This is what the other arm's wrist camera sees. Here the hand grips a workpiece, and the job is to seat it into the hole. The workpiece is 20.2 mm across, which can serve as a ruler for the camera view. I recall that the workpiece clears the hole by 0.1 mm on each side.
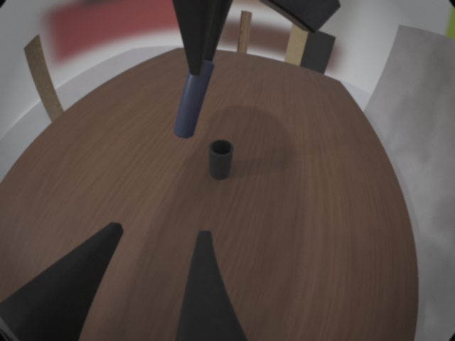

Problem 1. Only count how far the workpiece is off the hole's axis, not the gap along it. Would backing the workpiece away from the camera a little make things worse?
Yes

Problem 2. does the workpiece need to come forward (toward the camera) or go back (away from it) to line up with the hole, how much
forward, 5.9 mm

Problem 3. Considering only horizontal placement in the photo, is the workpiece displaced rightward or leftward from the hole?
It's displaced leftward.

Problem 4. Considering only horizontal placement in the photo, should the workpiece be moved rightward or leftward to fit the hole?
It should be moved rightward.

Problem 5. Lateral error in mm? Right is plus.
-36.9 mm

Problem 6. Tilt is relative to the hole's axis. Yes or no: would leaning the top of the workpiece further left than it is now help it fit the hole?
yes

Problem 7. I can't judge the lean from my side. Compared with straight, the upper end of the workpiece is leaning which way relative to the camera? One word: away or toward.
away

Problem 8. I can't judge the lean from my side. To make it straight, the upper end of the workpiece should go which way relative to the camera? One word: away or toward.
toward
